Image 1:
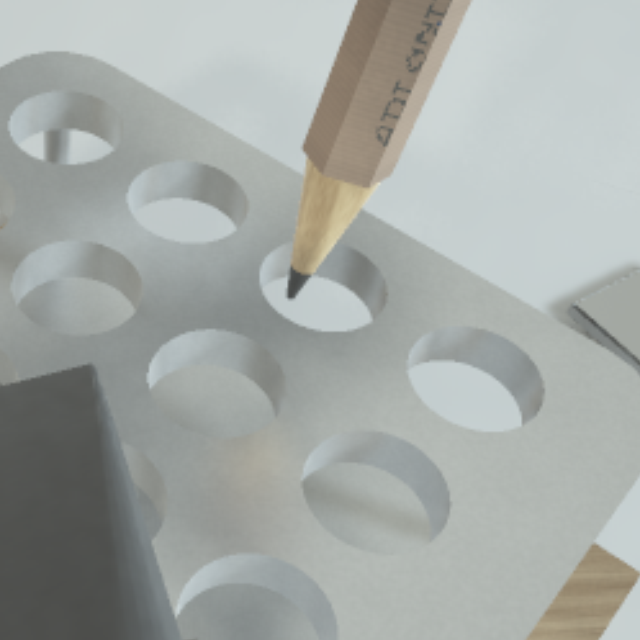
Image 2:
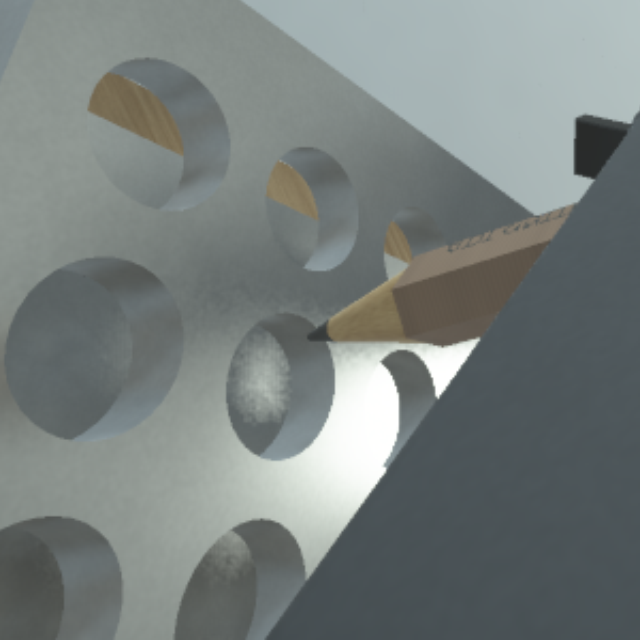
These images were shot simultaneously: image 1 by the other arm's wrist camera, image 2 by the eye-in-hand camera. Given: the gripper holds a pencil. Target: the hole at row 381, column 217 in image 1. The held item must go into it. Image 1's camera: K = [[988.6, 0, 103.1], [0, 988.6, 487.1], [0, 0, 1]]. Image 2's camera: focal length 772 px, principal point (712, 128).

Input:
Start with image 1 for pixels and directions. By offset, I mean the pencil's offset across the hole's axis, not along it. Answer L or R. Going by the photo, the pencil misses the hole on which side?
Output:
R

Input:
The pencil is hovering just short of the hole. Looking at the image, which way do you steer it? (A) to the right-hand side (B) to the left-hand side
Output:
B

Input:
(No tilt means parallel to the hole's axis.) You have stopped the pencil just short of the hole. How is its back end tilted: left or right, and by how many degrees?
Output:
Right, 5.7°

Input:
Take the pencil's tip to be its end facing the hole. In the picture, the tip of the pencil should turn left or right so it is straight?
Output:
right

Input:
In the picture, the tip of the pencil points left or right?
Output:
left

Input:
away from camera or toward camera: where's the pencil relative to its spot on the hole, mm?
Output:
away from camera, 7.0 mm

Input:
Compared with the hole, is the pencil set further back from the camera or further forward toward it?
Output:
Further back

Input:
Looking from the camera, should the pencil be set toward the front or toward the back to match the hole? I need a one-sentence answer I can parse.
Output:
It should be set toward the front.

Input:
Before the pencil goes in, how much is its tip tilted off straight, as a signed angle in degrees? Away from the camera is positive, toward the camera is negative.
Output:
-10.5°

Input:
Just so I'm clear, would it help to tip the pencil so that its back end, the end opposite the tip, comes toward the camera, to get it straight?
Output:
Yes

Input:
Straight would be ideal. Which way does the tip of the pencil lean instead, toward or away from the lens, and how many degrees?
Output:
Toward the lens, 10.5°
